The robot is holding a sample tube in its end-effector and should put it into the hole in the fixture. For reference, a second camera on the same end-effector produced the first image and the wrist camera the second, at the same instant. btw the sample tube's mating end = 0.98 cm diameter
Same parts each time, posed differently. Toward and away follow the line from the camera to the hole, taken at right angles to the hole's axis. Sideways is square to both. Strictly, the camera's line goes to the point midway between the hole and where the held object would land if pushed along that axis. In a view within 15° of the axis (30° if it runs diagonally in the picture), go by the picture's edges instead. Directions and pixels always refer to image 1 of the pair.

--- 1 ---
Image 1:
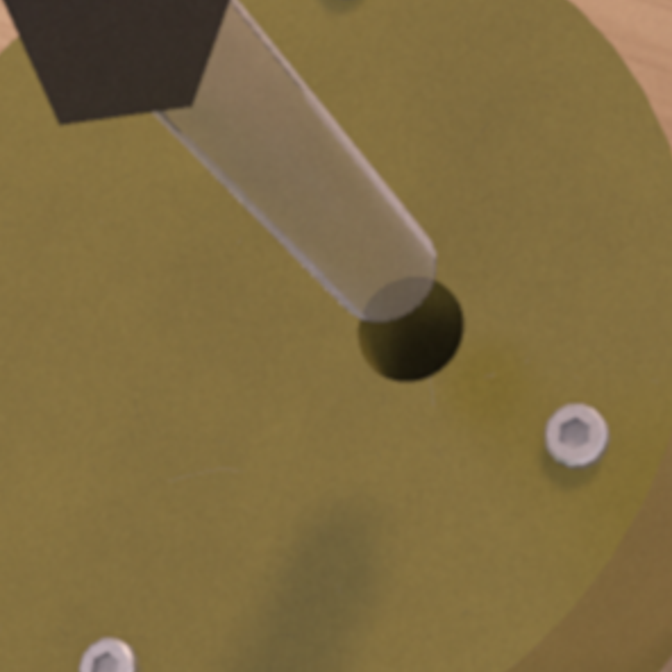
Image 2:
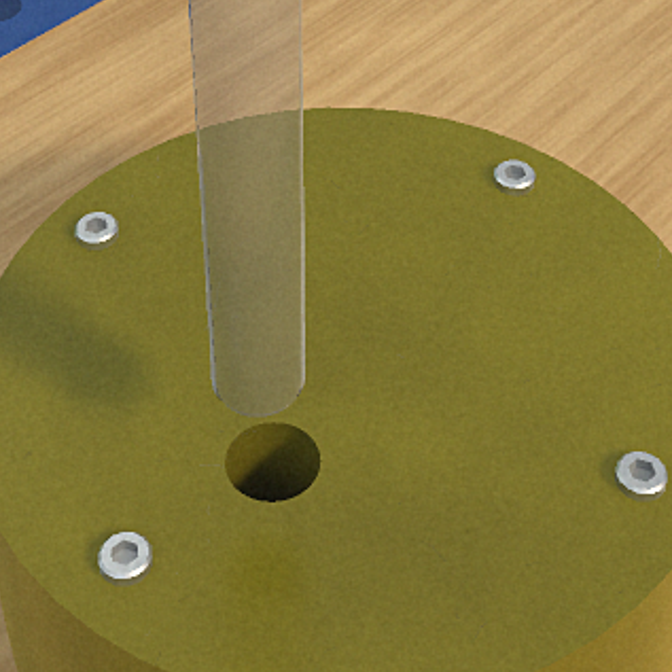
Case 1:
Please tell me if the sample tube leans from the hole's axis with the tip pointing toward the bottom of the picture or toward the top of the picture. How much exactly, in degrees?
0°

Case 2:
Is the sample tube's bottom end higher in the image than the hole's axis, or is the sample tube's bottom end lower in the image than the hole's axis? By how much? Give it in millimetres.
1 mm lower

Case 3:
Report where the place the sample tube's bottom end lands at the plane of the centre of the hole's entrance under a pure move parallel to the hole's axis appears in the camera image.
x=439, y=331

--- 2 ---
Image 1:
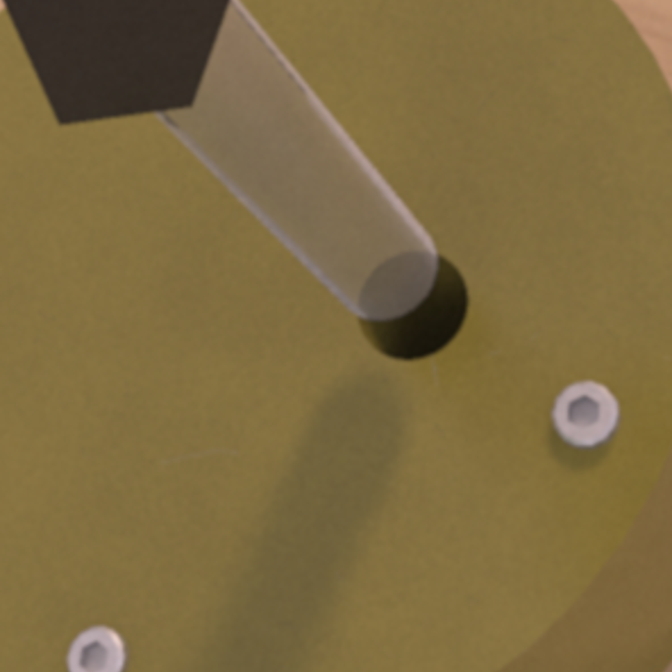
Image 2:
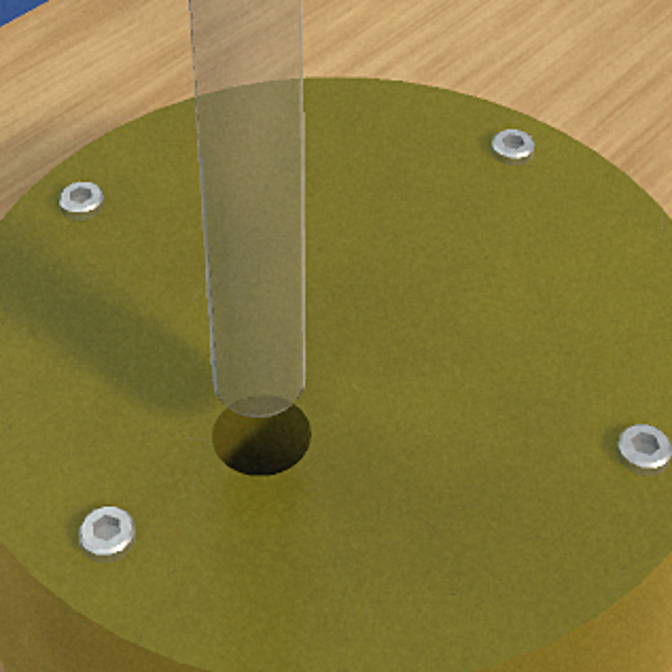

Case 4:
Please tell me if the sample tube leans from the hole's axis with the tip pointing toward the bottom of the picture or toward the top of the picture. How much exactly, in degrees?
0°

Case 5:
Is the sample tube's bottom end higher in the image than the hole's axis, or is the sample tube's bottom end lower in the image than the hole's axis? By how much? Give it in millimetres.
0 mm

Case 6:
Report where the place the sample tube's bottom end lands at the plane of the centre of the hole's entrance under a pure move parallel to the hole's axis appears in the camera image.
x=416, y=303

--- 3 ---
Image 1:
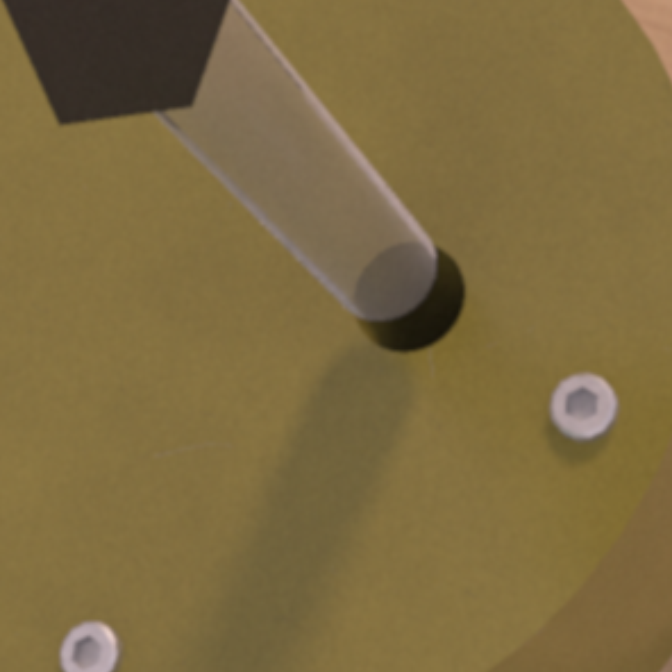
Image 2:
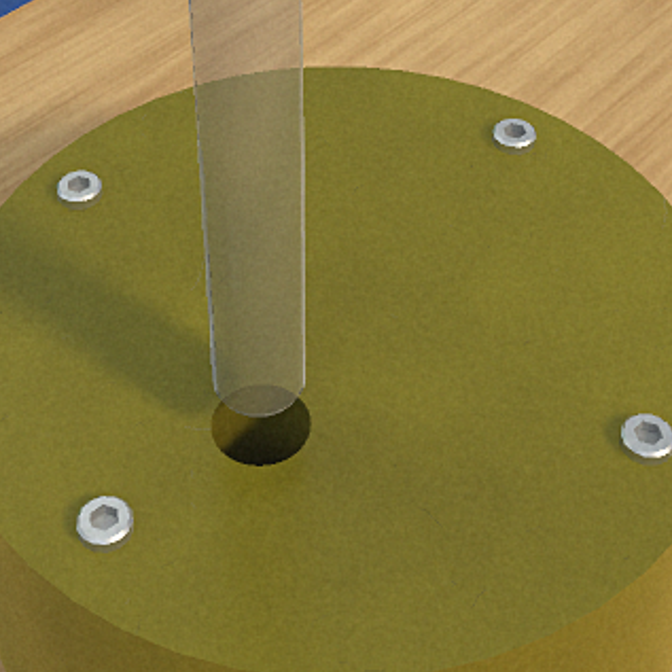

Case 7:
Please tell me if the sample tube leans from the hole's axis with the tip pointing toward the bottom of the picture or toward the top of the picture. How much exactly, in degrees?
0°

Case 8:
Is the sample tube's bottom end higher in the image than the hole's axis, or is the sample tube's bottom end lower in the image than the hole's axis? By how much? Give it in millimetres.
0 mm

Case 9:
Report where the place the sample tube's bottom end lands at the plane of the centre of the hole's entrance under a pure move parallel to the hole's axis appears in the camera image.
x=408, y=296

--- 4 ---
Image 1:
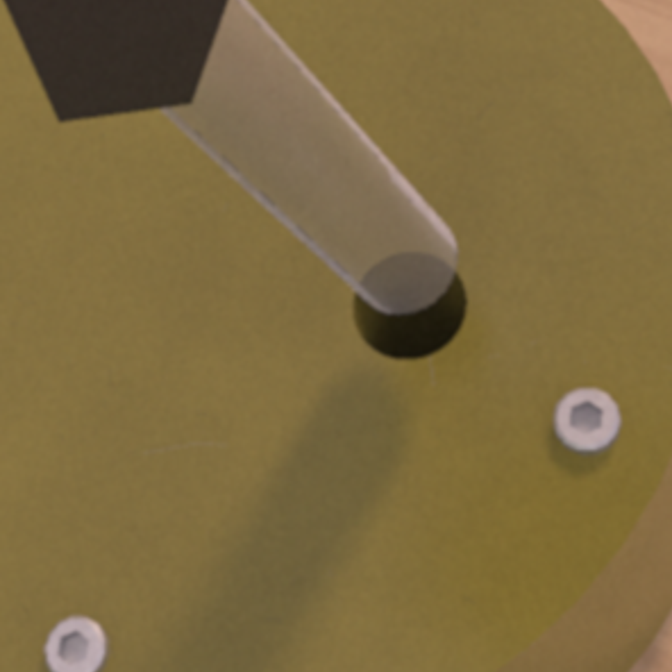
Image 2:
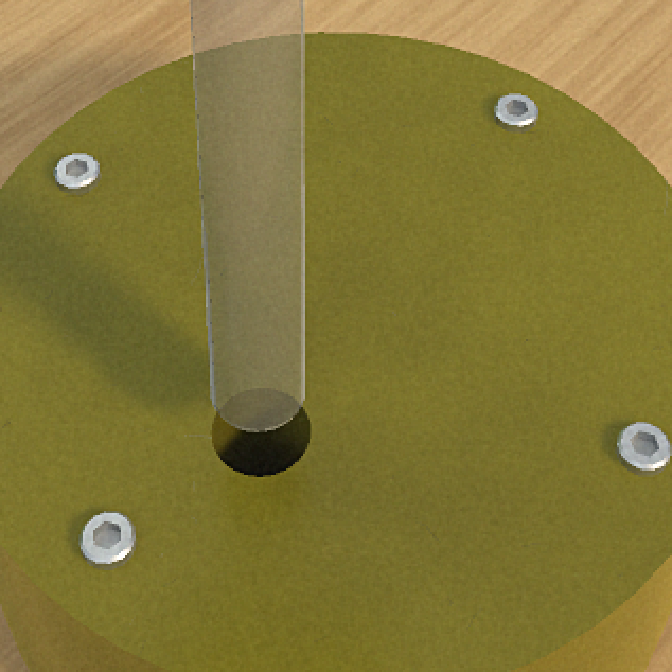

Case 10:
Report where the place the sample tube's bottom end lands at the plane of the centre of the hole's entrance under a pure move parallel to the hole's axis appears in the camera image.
x=424, y=301
